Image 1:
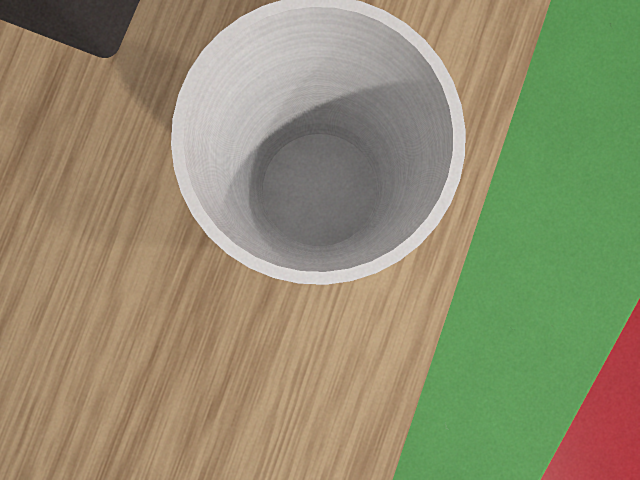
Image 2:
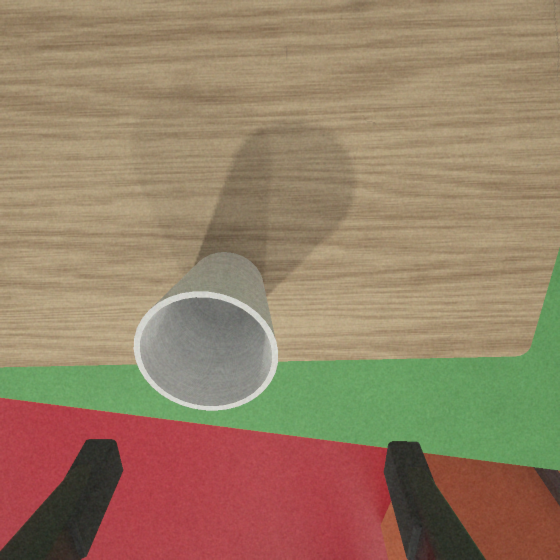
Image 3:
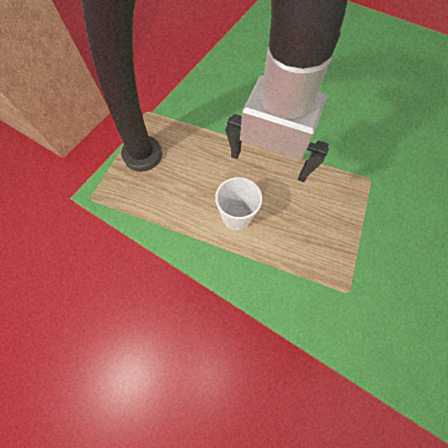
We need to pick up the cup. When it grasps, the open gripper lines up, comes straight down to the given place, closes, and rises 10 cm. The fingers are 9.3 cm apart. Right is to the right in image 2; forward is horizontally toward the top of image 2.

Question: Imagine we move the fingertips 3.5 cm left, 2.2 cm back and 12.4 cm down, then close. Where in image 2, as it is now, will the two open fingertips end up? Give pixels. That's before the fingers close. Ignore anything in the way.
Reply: (144, 323) and (284, 324)

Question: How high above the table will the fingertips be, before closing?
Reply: 5.5 cm

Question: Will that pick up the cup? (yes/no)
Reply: yes
